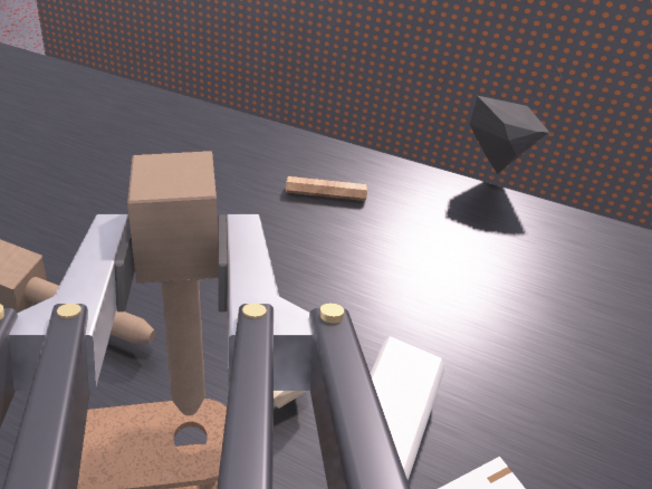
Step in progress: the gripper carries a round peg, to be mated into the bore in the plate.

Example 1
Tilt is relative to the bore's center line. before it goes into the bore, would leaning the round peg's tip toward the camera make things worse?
yes

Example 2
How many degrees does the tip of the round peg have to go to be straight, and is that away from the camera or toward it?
6.6°, away from the camera
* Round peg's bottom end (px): (189, 408)
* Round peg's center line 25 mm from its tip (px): (185, 350)
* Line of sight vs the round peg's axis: 38.3°
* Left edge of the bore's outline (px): (173, 438)
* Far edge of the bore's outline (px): (189, 421)
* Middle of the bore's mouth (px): (190, 437)

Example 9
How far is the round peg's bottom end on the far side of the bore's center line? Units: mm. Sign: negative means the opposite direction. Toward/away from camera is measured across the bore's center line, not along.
-2.7

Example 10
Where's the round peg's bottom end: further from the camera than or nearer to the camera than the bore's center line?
Nearer

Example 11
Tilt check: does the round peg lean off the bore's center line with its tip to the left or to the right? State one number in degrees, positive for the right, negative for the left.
+1.1

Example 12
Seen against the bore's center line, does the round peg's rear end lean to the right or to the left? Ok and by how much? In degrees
1.1° left
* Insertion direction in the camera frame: [0.00, 0.82, 0.57]
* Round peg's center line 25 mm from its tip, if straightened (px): (187, 358)
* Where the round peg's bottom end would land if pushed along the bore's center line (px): (190, 445)
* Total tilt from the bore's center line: 6.7°
